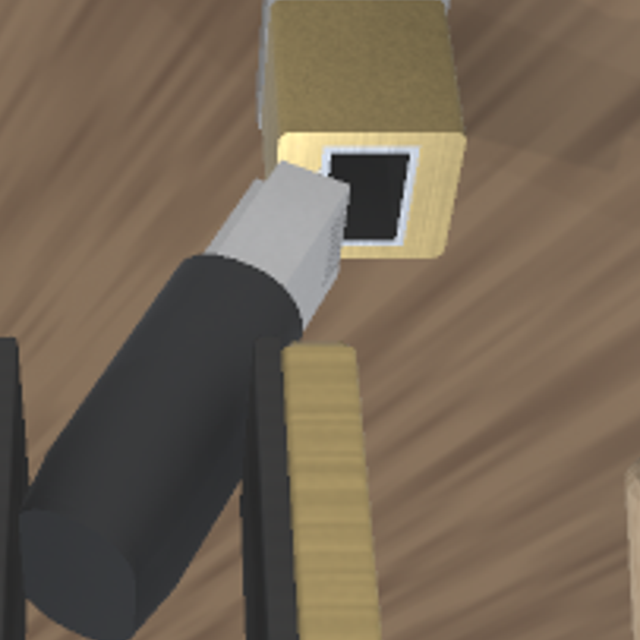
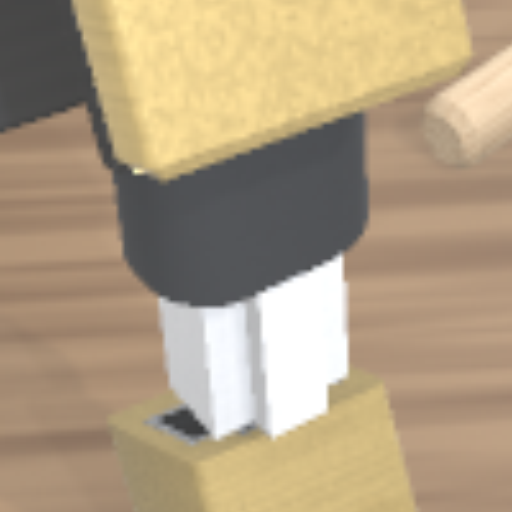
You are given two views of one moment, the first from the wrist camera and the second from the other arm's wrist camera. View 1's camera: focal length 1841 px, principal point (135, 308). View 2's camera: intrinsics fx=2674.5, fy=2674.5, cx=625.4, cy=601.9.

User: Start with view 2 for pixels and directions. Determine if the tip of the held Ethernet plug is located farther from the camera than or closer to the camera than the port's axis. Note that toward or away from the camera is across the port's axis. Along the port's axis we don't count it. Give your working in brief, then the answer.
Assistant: View 2: tip at (259, 383), port at (243, 400)
View 1: tip at (310, 217), port at (364, 197)
Let g be the gap along the axis, d the offset away from view 2's camera, and s the offset to the right in view 2
s ≈ 1.6 mm
In view 2 it looks 0.9 mm out along the axis: 0.94 g + 0.34 d = 0.9
In view 1 it looks -4.9 mm across the axis (right is positive): 0.85 d - 0.53 s = -4.9
Solving: g = 2.7 mm, d = -4.8 mm
So: closer
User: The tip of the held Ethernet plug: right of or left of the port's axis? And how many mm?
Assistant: right, 1.6 mm
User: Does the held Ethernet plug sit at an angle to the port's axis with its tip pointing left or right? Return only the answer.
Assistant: left
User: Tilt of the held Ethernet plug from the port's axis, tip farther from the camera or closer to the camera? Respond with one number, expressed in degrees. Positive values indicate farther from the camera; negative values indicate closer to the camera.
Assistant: 27
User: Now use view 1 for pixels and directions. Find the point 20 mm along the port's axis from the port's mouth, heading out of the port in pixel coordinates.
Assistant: (382, 375)
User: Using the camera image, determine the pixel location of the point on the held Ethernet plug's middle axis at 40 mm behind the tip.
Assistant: (96, 544)
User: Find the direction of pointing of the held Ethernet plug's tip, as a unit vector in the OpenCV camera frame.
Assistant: [0.47, -0.66, 0.59]
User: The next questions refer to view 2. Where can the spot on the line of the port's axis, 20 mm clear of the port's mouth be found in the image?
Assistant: (173, 153)
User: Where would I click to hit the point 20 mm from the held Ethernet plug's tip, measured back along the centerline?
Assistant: (242, 182)
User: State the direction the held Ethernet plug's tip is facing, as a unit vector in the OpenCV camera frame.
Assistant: [-0.05, 0.63, 0.77]
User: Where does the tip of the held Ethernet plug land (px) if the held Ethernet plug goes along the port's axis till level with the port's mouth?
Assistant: (269, 415)
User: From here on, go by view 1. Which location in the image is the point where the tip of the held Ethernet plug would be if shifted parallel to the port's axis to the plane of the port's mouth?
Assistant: (309, 194)
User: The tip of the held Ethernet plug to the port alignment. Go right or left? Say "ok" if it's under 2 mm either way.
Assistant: right
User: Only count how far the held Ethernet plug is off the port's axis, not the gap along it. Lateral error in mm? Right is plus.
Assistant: -4.9 mm
